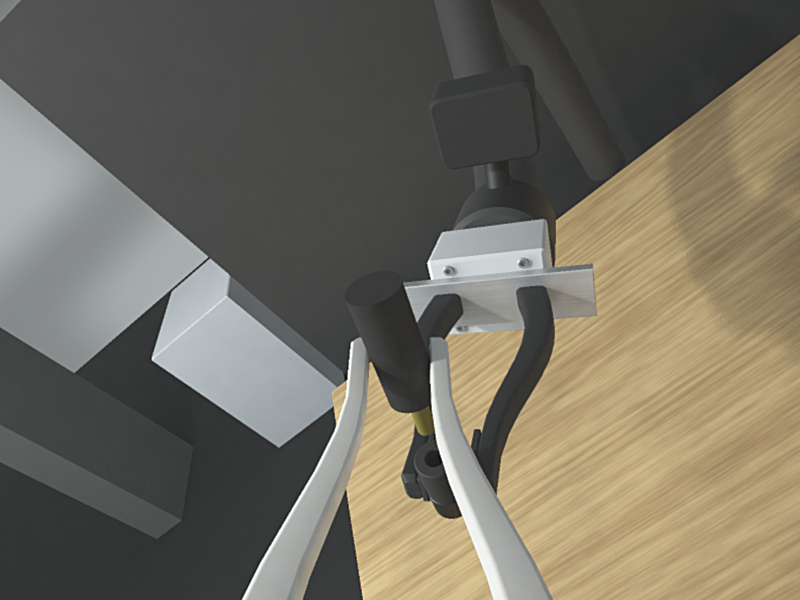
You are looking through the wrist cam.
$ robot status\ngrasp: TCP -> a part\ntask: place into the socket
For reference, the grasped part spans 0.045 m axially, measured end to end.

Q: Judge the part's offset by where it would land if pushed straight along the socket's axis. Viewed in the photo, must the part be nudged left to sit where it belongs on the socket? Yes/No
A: Yes
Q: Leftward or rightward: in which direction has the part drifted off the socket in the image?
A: Rightward
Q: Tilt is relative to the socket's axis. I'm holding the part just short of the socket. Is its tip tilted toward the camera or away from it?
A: Toward the camera.
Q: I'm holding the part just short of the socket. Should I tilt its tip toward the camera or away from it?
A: Away from the camera.
